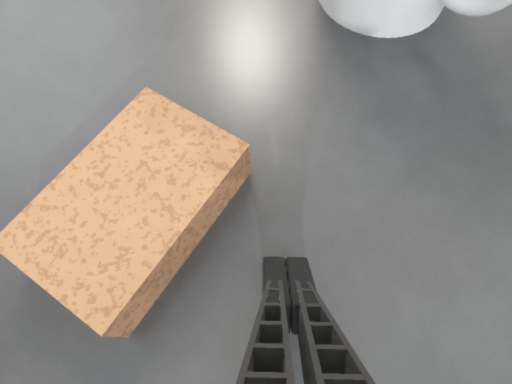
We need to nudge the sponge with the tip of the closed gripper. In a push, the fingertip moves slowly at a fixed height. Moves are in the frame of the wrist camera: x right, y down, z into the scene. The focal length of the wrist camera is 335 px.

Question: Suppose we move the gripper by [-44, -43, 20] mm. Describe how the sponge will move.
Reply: It slides, and turns counterclockwise by about 30° (seen from above).
